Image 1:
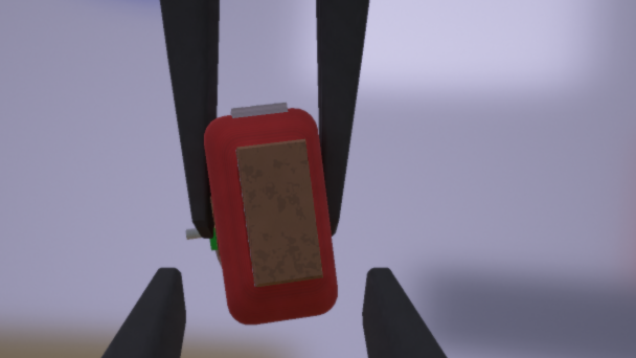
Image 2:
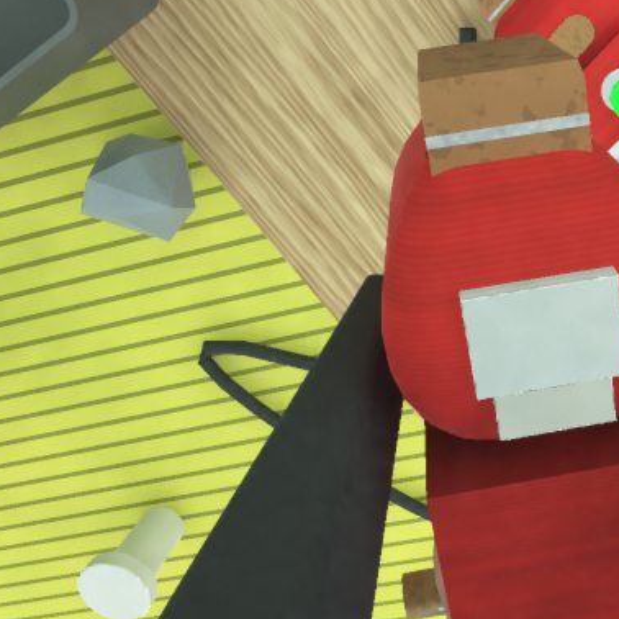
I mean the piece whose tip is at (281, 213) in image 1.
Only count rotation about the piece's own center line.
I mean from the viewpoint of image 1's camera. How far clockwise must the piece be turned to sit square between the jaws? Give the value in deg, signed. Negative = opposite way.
7

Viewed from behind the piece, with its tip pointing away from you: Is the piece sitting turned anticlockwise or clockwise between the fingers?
Clockwise

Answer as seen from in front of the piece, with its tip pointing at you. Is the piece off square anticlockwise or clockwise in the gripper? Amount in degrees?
Anticlockwise, 7 degrees
